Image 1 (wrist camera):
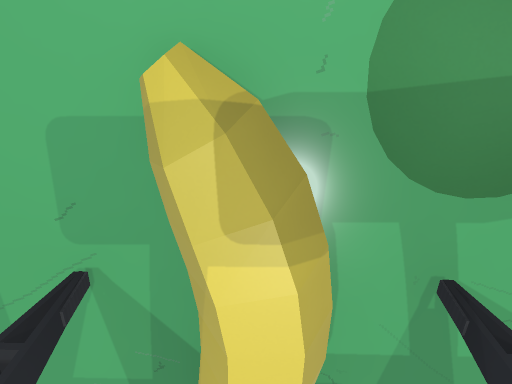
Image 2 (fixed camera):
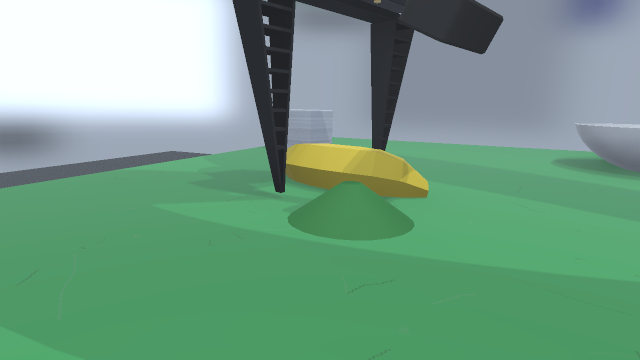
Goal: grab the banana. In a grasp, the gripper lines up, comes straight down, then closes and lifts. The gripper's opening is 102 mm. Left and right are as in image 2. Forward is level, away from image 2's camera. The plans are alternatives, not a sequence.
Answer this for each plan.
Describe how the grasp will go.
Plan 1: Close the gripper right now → It's held firmly, and lifts cleanly.
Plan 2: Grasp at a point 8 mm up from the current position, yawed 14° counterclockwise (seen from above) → It's held firmly, and lifts cleanly.
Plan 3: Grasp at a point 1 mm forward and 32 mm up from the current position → The fingers miss it, and close on air.
